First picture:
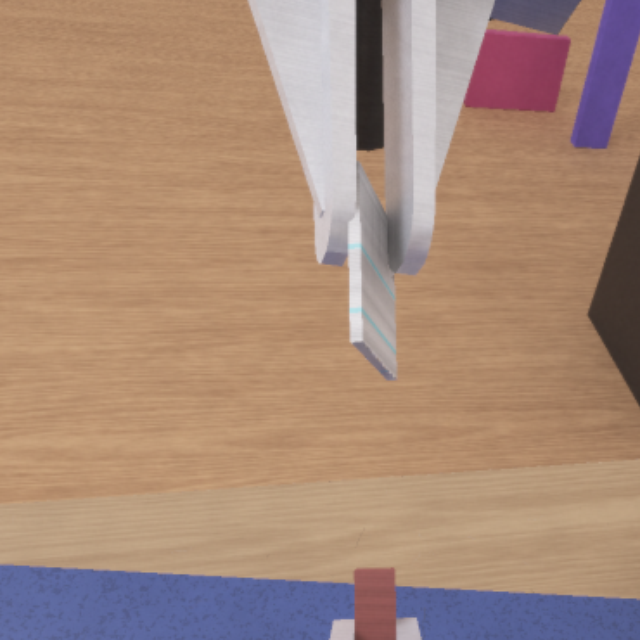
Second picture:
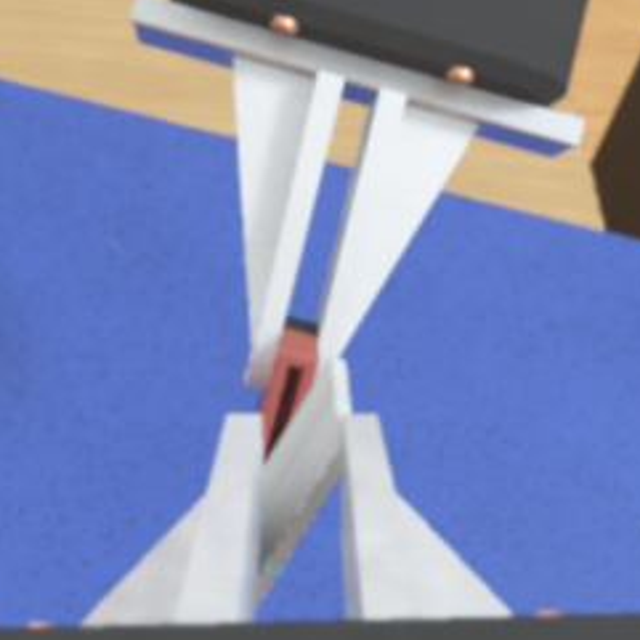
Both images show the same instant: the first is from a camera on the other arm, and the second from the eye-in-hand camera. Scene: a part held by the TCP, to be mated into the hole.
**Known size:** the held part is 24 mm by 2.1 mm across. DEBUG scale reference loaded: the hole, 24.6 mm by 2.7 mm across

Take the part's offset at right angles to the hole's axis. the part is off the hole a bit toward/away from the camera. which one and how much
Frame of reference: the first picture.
toward, 16.7 mm
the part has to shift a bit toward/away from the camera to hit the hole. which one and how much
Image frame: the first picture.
away, 16.7 mm
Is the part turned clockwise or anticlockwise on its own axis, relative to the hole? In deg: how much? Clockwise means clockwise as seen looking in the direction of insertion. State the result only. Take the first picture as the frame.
15.6° clockwise
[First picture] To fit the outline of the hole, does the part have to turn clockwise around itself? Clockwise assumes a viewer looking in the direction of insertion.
no
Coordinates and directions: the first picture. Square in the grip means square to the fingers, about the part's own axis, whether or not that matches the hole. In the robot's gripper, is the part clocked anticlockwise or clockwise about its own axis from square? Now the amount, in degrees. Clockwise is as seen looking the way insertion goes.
29.6° clockwise
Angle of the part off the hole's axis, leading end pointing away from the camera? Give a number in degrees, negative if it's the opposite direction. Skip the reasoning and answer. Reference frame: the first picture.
0.0
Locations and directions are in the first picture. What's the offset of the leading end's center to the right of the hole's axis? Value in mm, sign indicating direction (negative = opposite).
+0.6
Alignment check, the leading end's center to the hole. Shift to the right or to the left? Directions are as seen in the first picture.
left
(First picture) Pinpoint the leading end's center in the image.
(375, 363)
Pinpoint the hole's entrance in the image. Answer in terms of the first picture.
(374, 569)
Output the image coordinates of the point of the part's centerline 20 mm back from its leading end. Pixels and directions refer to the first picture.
(373, 258)
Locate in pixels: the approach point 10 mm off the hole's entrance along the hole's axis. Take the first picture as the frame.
(374, 519)
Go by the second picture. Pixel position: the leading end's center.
(296, 426)
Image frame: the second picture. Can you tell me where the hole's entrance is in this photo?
(278, 430)
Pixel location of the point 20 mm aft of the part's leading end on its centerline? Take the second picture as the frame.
(295, 487)
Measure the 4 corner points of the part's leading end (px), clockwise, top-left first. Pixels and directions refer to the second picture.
(332, 354), (344, 361), (261, 495), (248, 489)
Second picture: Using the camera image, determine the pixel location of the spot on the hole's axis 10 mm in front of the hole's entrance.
(277, 453)
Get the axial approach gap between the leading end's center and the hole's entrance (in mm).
37.3
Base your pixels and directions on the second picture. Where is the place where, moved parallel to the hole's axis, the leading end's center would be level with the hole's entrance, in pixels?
(298, 344)
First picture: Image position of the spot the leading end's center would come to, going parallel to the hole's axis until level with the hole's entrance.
(378, 567)
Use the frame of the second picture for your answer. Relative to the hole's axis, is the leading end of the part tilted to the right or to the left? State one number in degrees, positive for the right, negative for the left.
-0.4
